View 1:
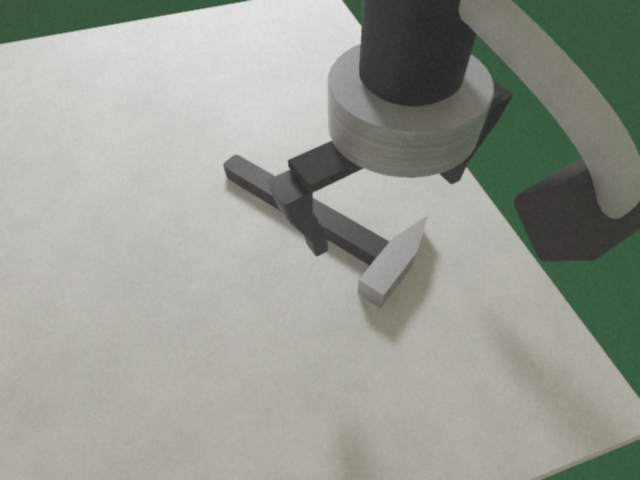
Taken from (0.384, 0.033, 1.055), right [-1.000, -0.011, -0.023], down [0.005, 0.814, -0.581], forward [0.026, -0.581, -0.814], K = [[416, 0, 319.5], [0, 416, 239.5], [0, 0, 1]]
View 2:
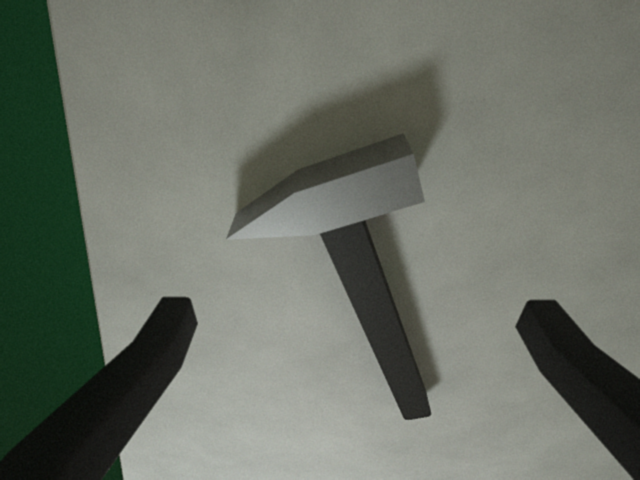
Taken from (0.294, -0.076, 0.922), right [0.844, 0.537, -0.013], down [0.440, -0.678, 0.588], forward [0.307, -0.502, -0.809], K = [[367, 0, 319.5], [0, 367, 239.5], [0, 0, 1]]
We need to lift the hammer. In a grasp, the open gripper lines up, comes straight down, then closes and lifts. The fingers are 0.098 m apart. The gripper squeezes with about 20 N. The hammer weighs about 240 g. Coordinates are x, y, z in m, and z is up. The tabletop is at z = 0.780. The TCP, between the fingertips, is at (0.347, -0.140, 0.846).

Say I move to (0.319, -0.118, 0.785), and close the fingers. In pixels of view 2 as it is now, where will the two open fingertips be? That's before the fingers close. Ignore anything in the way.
(192, 131) and (449, 132)

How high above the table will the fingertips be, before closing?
0.005 m

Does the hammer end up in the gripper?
No.
